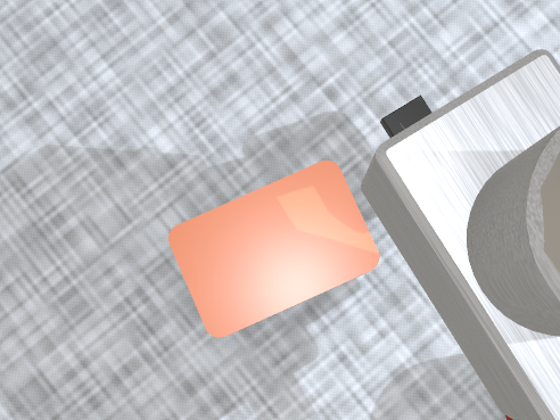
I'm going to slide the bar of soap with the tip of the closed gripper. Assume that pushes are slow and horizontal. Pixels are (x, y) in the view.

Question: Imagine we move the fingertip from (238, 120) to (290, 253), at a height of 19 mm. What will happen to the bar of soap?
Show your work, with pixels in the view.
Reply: In the view, it goes mostly down.
The center of mass is at (275, 249).
The push's line passes right of the center of mass.
Pushing down, right of the center of mass, turns it clockwise.
Answer: It slides, and turns clockwise by about 25° (seen from above).
